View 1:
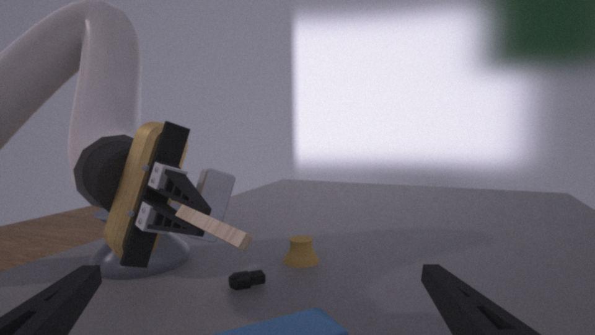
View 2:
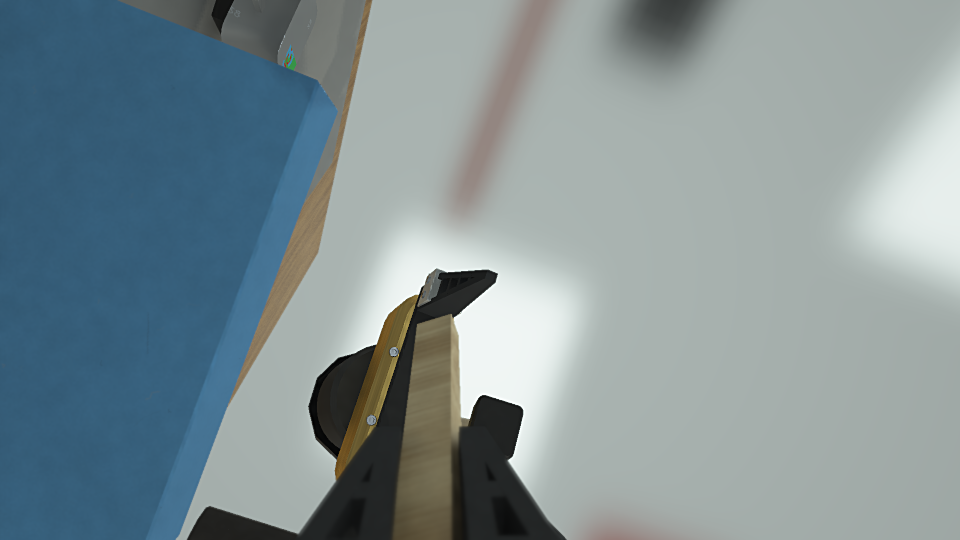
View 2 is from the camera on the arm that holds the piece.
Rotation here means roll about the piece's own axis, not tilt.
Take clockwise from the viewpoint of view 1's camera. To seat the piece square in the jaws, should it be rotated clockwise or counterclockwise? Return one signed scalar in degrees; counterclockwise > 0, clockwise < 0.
19.6

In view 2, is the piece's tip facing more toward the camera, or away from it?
Away

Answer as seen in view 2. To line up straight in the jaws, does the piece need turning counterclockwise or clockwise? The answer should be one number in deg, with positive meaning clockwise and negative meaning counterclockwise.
19.6

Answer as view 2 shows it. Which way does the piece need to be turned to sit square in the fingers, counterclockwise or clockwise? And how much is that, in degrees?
19.6° clockwise
